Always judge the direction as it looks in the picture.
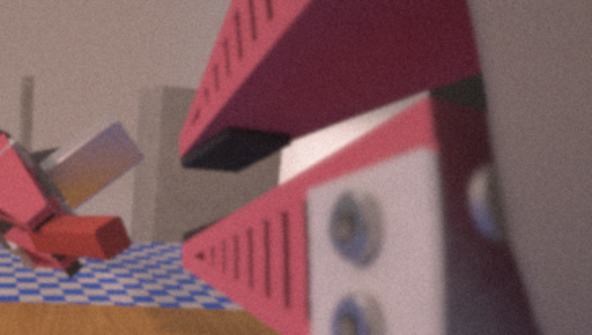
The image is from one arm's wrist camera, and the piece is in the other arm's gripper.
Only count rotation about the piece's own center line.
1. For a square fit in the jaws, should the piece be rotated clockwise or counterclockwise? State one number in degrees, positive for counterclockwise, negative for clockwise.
16
